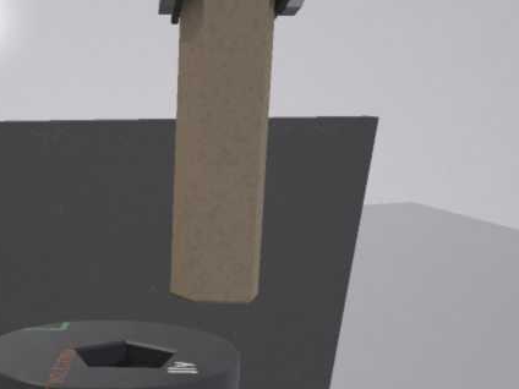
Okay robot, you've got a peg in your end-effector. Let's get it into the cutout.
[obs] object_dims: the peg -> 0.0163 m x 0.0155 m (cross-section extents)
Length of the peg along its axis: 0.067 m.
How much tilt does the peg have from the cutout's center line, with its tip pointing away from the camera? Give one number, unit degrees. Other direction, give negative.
-1

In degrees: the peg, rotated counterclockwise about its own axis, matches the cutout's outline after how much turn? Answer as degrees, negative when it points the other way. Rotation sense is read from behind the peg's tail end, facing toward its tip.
0
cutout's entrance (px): (125, 353)
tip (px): (215, 297)
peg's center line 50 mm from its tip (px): (229, 2)
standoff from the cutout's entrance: 10.9 mm
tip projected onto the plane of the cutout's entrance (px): (213, 354)
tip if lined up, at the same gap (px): (125, 296)
